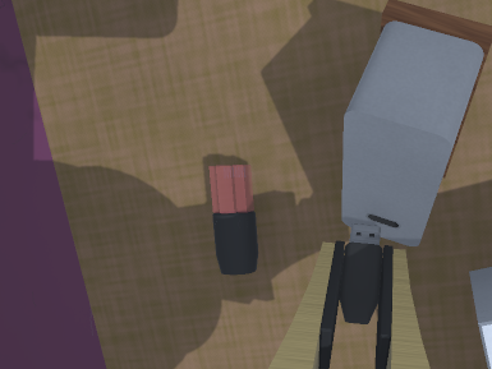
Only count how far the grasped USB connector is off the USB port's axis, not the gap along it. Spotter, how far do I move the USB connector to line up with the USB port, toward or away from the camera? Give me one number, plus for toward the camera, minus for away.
+2.2 mm
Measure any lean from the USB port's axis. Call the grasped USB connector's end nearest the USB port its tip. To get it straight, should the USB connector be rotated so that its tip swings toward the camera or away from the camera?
Toward the camera
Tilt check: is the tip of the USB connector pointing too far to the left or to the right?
left
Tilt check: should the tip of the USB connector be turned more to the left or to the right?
right
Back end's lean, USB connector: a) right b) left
a
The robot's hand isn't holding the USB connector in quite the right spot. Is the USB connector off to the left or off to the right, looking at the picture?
It's off to the left.
